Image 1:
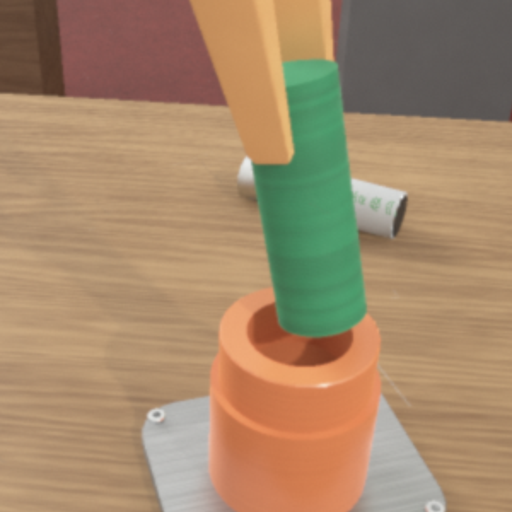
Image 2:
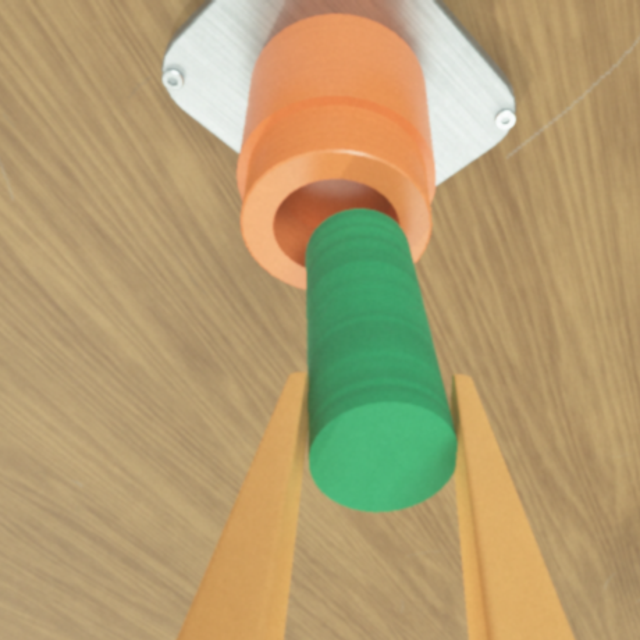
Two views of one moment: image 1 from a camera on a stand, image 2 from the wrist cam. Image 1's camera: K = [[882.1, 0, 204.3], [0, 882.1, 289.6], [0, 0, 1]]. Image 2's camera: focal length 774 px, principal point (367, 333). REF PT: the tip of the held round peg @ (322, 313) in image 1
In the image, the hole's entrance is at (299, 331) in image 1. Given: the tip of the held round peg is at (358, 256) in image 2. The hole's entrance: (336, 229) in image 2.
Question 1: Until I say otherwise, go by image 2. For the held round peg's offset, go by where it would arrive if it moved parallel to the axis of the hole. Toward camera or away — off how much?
3.7 mm away from the camera.
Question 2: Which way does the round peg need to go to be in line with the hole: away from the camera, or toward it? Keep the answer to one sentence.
It needs to go toward the camera.
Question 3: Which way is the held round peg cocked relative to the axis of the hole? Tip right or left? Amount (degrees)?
3° left
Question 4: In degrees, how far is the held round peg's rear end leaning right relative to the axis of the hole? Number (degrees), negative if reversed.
+3
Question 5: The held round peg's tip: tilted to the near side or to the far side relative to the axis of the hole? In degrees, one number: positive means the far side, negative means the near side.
+15
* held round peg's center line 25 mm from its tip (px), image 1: (308, 217)
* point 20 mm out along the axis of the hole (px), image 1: (306, 262)
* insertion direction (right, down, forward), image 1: [-0.01, 0.80, 0.59]
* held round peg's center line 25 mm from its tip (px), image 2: (367, 326)
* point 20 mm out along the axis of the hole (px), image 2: (335, 303)
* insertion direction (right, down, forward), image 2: [-0.02, -0.76, 0.65]
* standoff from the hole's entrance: 3.9 mm
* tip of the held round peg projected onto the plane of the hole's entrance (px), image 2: (357, 243)
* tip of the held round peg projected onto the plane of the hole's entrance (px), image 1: (320, 326)
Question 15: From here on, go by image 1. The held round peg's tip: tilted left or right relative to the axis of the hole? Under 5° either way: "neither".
right
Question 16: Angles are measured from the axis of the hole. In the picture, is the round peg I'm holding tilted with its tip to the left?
No
